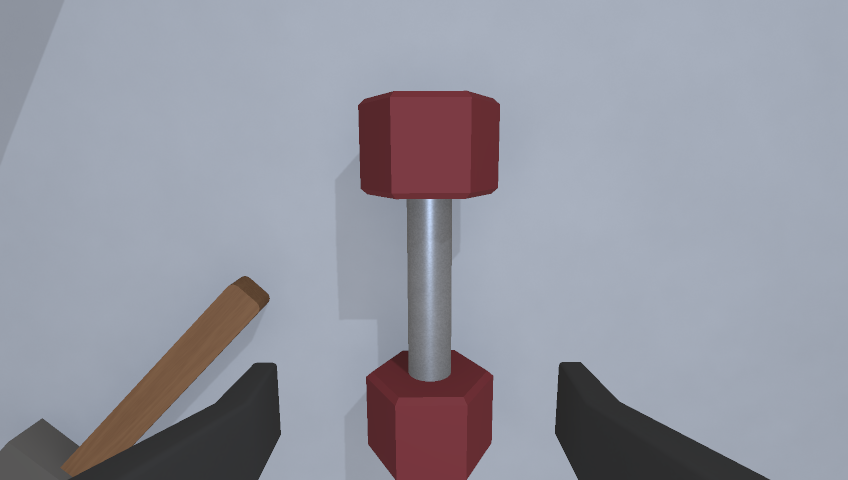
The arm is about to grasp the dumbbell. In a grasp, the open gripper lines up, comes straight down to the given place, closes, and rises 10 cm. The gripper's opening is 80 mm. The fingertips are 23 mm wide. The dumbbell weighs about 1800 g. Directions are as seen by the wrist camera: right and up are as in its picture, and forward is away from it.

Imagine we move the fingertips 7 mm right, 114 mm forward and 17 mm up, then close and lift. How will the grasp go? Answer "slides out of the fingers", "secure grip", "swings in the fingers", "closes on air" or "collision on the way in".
slides out of the fingers
